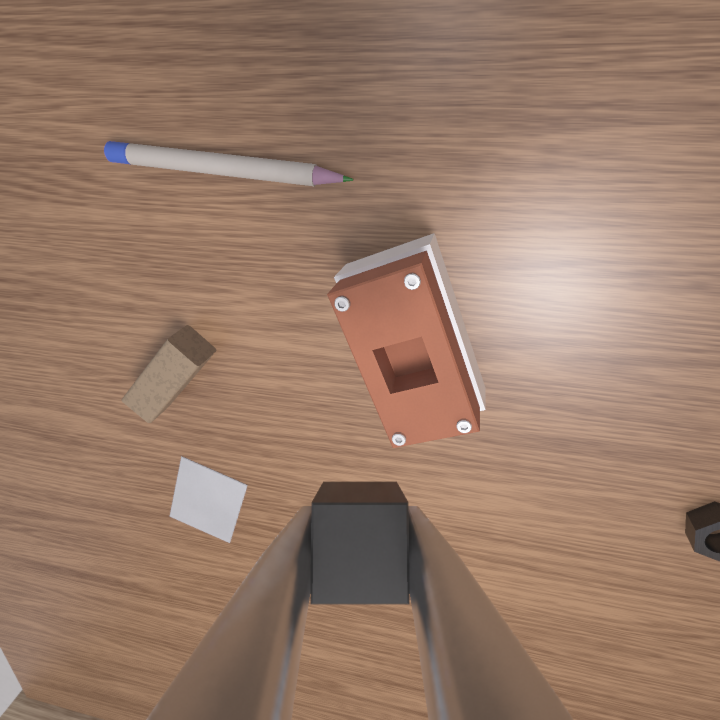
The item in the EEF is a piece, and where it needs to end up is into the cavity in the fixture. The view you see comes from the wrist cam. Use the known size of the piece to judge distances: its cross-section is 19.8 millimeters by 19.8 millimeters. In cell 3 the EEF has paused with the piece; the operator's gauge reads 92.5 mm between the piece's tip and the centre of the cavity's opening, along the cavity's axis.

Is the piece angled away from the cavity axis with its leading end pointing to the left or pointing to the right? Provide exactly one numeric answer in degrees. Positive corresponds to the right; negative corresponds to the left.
-3
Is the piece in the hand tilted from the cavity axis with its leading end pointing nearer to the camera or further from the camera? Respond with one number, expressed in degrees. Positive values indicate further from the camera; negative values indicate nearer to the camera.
35
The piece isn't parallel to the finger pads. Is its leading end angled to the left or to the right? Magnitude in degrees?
0°
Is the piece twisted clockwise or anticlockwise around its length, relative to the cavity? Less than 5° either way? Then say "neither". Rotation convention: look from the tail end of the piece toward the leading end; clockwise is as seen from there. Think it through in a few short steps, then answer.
Across its leading end, its midline runs from (324, 519) to (395, 519)
Matched to the cavity, that would run from (326, 530) to (393, 507)
So it's rolled about 18° clockwise
So: Clockwise
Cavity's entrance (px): (405, 366)
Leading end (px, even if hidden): (359, 519)
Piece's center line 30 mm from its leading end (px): (360, 549)
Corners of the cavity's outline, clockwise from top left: (372, 350), (421, 336), (438, 382), (390, 394)
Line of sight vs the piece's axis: 12°
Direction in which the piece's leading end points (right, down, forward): [0.00, 0.12, 0.99]
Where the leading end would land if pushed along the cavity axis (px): (407, 364)
